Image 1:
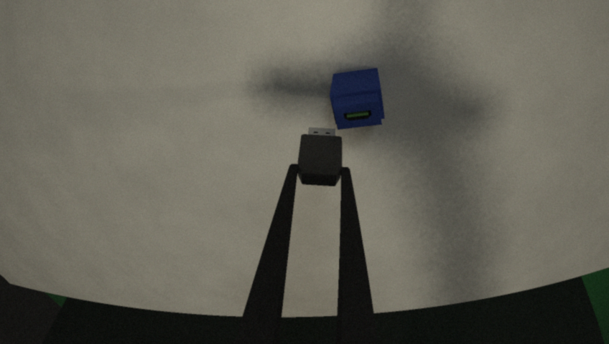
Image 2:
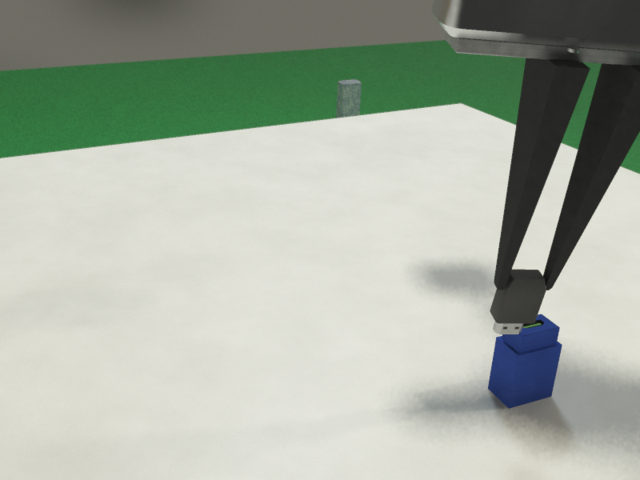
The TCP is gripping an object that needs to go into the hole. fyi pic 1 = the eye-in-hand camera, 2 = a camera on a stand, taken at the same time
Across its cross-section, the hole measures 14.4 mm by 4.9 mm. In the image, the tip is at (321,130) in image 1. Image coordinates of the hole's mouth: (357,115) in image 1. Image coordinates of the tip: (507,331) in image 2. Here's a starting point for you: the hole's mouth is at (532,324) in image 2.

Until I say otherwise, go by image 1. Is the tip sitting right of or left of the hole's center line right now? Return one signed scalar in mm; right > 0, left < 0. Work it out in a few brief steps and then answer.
Tip at (321,130), hole at (357,115)
Gap along the axis ≈ 2.9 mm
Pushed straight in, it lands at (322,128)
Its miss has a component of 34.1 px left
Scale that way ≈ 1.9 px/mm
Offset = 34.1 / 1.9 = 17.9 mm
=> -17.9

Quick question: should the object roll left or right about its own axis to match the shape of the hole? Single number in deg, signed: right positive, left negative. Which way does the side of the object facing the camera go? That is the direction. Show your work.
Across its tip, its midline runs from (308,130) to (335,131)
Matched to the hole, that would run from (309,132) to (334,129)
So it's rolled about 15° right
=> -15

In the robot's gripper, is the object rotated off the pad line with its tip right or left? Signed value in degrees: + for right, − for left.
0

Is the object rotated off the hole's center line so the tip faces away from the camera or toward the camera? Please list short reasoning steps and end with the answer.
If it were straight, the object would be seen about 32° from end-on
It's seen about 39° from end-on
Its rear end leans 39 - 32 = 7° away from the camera, so its tip points toward the camera
=> toward

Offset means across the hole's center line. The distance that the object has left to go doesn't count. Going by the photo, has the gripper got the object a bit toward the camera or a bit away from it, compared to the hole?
A bit away from the camera, 9.7 mm.

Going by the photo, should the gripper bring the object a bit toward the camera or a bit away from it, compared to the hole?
A bit toward the camera, 9.7 mm.

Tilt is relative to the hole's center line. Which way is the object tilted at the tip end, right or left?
Left

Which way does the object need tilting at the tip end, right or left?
Right

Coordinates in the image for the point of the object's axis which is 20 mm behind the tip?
(320,157)

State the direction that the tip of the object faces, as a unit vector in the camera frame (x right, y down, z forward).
[0.08, -0.73, 0.68]

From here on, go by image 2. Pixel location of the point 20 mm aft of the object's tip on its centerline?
(517,299)

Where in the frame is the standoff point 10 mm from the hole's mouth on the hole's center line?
(535,307)

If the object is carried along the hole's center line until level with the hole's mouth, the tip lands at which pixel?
(506,336)

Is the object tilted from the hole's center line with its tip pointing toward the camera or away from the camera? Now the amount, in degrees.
5° away

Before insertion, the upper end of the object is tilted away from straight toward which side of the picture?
Right
